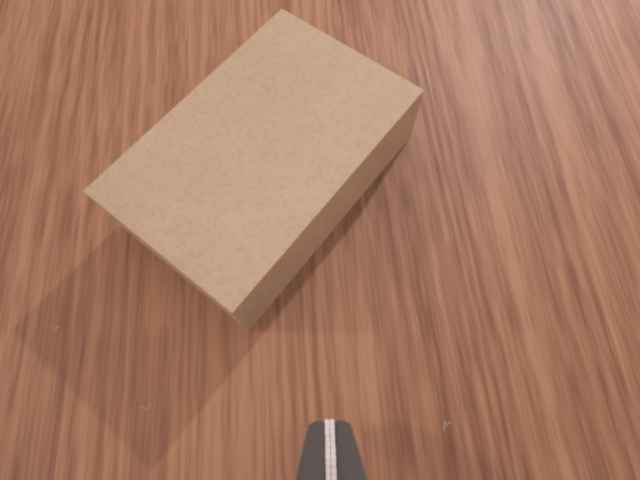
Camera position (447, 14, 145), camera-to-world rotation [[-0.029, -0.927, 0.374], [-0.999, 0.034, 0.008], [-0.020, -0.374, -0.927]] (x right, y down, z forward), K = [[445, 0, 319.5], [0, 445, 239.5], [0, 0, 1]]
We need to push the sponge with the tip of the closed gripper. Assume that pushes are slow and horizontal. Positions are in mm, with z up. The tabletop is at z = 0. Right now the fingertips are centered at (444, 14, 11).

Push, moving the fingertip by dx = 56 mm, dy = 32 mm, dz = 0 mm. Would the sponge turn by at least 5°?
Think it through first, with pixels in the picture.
The push goes from (329, 428) to (226, 245).
In the picture, it goes mostly up.
The center of mass is at (266, 160). Projected to the push's height, it's at (267, 164).
The push's line passes left of the center of mass.
Pushing up, left of the center of mass, turns it clockwise.
Answer: Yes

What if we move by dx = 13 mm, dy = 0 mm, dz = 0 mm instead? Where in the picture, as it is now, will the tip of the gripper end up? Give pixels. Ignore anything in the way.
(328, 379)
